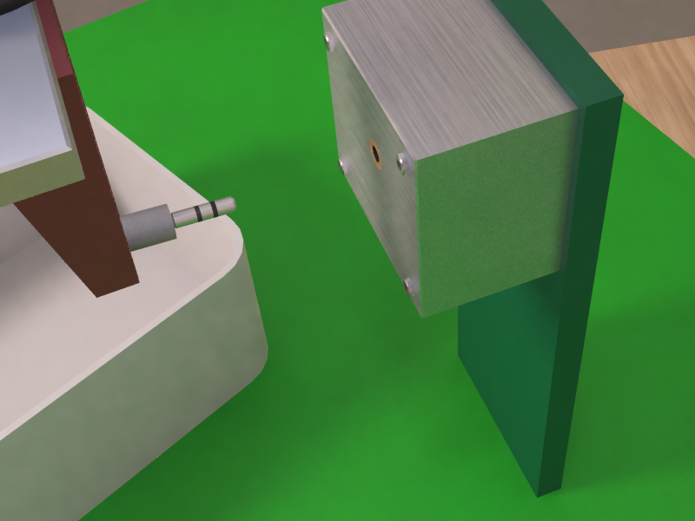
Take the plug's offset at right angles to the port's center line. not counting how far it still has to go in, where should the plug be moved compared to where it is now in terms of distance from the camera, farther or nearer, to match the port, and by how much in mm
farther, 1.5 mm
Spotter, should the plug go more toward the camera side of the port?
No
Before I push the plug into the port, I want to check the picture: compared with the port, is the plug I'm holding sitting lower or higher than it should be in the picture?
lower
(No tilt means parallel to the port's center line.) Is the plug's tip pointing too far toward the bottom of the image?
Yes
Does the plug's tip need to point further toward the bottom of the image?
No
